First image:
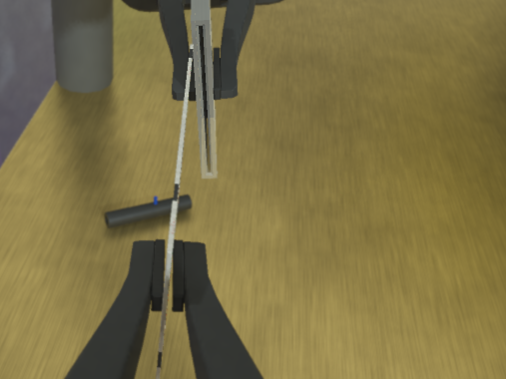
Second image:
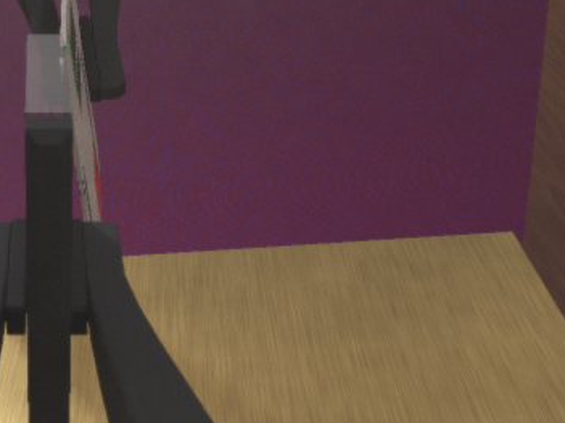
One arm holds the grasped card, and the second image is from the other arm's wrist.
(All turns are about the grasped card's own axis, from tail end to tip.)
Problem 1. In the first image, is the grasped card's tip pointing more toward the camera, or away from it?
Away
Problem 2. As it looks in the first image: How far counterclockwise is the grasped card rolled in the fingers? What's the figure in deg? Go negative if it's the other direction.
-3
